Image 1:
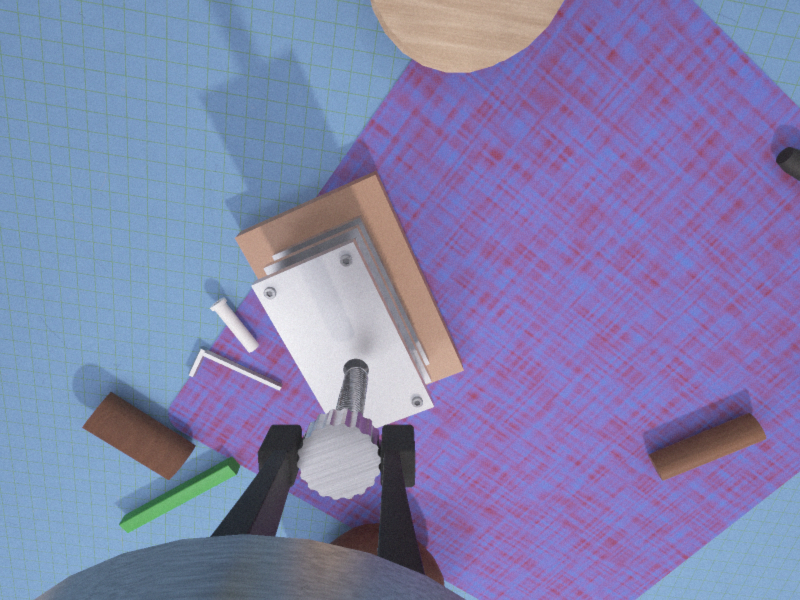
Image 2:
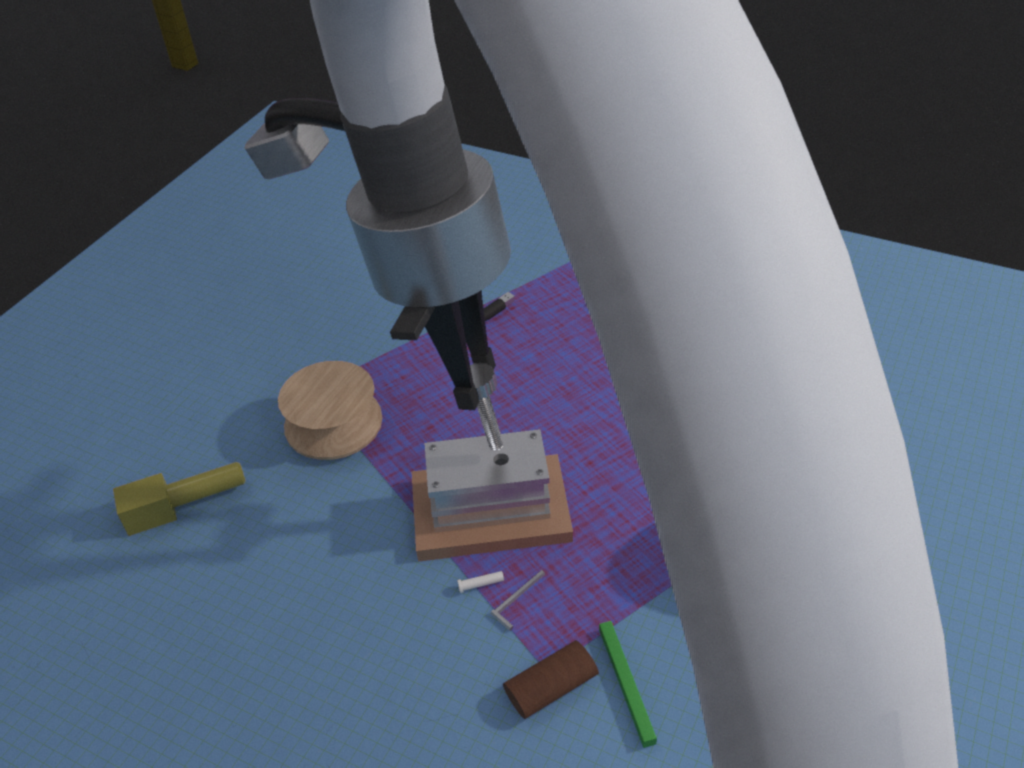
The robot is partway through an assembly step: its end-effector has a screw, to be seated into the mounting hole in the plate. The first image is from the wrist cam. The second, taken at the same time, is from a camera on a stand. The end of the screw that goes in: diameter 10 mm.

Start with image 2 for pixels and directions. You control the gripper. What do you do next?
Swing the screw's rear end 8 degrees to the right and 3 degrees toward the viewer, pivoting on its leading end. Move the screw 2 mm to the right and 2 mm toward the viewer. Then push it straight in.
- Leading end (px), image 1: [356, 378]
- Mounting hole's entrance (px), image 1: [356, 370]
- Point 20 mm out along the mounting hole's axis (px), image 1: [352, 396]
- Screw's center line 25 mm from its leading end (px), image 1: [350, 404]
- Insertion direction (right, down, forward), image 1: [0.00, -0.38, 0.92]
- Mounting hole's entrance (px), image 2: [501, 459]
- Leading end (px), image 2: [496, 445]
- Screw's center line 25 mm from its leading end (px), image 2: [488, 419]
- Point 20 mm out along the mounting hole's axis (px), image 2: [499, 439]
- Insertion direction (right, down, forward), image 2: [0.05, 0.71, 0.70]
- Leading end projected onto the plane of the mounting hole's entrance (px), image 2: [497, 457]
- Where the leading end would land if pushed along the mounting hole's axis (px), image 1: [358, 363]
